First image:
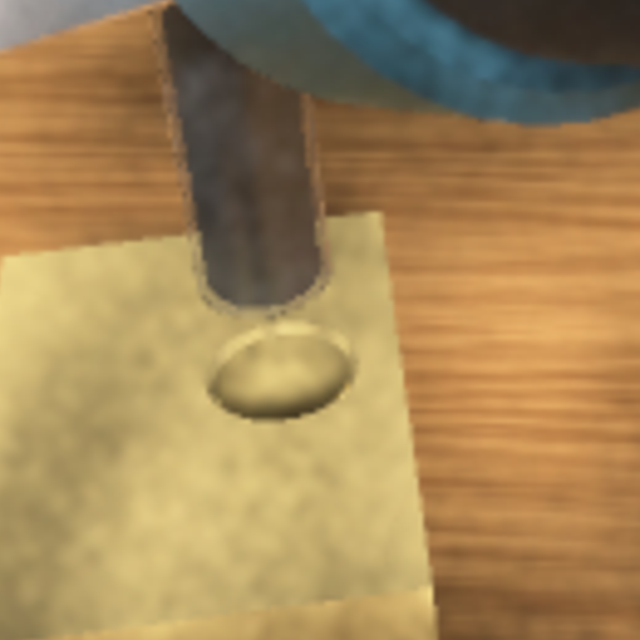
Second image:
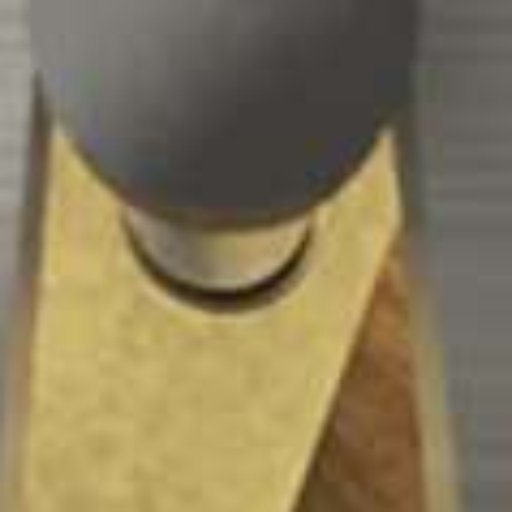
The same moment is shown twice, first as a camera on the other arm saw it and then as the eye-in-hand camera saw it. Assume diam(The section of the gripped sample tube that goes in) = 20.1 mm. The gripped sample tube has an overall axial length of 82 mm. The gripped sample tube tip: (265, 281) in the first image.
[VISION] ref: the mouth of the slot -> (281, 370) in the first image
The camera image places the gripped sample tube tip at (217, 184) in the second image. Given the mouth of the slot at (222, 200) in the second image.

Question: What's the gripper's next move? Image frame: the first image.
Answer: Shift the gripped sample tube 0.8 mm away from the camera. Then slide it straight in.
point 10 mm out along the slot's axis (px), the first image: (273, 318)
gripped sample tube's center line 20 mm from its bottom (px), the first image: (248, 167)
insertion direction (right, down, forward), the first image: [0.07, 0.85, 0.53]
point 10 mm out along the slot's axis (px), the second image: (222, 188)
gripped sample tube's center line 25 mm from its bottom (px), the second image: (217, 146)
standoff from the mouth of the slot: 17.6 mm
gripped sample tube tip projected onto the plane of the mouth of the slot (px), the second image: (217, 206)
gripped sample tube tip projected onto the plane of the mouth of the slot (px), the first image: (279, 373)

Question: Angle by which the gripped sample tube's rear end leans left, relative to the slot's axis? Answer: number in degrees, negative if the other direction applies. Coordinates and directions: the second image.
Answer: 0
